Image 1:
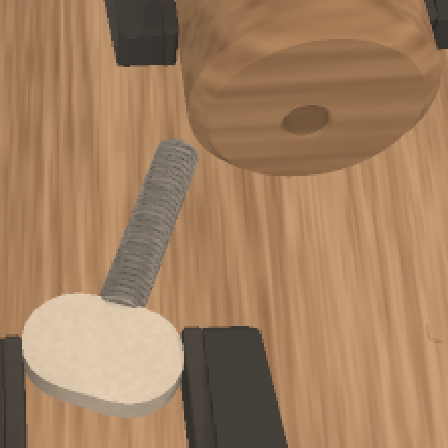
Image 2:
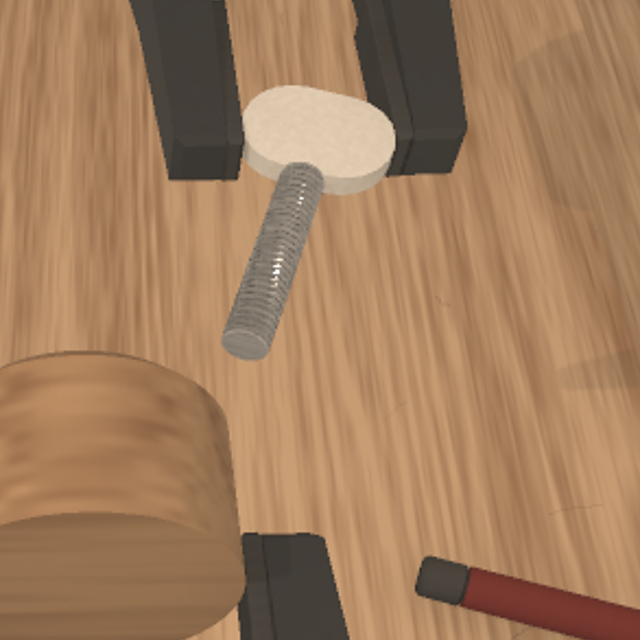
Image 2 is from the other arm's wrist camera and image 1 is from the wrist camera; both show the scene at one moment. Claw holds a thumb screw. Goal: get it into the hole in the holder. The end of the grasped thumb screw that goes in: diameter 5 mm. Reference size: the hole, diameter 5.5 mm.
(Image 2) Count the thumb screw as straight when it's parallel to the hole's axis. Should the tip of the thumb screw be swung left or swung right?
It should be swung right.
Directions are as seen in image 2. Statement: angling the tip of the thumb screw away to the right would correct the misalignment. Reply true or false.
true
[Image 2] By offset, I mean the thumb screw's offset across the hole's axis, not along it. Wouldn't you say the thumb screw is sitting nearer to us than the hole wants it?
Yes
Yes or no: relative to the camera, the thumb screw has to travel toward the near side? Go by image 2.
No
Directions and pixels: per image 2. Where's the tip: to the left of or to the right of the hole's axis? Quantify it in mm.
16.6 mm right
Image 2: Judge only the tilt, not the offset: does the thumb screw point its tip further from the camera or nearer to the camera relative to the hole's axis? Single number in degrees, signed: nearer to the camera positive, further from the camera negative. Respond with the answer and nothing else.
-1
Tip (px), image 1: (178, 152)
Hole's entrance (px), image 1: (306, 122)
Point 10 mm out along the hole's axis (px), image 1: (319, 191)
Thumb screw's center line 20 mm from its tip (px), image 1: (126, 291)
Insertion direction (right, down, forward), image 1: [-0.02, -0.85, 0.52]
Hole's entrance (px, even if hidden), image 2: (83, 437)
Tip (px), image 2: (244, 346)
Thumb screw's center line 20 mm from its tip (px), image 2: (296, 196)
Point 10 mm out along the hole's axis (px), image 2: (79, 356)
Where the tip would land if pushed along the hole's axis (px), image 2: (252, 406)
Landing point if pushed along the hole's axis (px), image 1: (172, 103)
